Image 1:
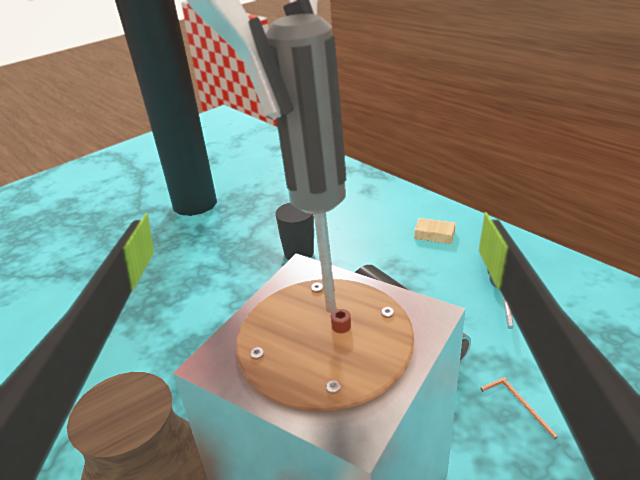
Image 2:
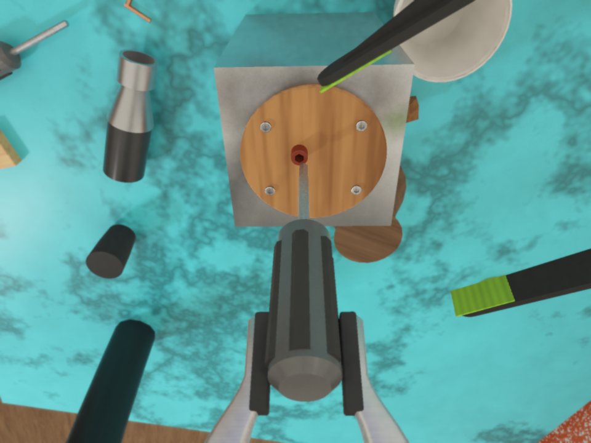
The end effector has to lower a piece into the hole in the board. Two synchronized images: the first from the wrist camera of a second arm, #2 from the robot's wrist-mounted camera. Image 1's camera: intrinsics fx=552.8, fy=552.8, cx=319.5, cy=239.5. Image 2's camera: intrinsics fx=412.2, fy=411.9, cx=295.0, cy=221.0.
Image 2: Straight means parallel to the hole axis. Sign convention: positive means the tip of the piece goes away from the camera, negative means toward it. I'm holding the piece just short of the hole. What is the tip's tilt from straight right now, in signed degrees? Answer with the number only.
-2.1

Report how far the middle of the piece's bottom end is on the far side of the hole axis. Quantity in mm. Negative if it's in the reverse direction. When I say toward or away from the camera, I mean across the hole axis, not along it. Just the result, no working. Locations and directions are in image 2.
3

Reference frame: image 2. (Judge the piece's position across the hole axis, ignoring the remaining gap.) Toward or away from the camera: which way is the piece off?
Away from the camera
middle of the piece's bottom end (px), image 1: (331, 310)
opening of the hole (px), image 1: (340, 314)
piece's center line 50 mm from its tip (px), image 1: (318, 201)
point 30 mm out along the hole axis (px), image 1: (336, 255)
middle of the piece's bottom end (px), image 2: (303, 166)
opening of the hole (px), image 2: (299, 158)
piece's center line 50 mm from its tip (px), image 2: (303, 235)
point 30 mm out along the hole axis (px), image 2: (298, 192)
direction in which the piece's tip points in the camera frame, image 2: [0.01, -0.62, 0.78]
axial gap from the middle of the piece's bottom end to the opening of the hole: 3 mm
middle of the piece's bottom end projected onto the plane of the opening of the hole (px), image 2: (303, 163)
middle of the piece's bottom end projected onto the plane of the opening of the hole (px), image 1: (331, 315)
